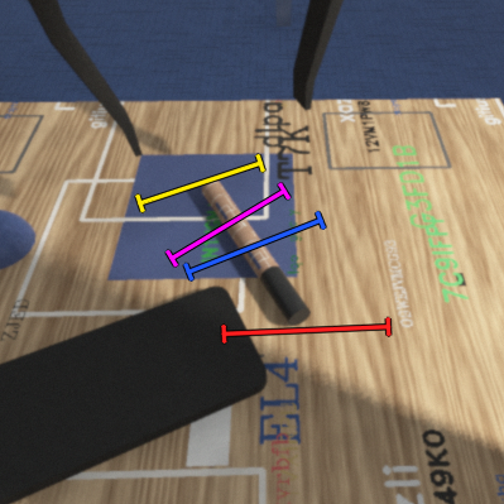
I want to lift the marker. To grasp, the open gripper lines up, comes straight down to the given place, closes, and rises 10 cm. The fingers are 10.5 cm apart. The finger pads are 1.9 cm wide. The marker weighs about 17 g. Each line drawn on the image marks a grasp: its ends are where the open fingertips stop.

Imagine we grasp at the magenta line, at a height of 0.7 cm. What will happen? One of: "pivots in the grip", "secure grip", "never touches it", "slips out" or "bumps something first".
secure grip
